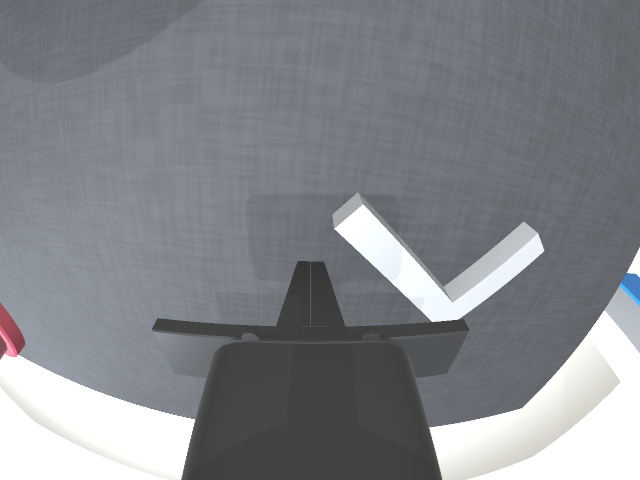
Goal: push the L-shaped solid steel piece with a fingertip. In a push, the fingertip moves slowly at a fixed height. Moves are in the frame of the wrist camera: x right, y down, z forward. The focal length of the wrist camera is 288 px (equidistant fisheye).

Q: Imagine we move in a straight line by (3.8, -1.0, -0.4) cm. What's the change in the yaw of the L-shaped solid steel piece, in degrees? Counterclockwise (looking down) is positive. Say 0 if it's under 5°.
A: -18
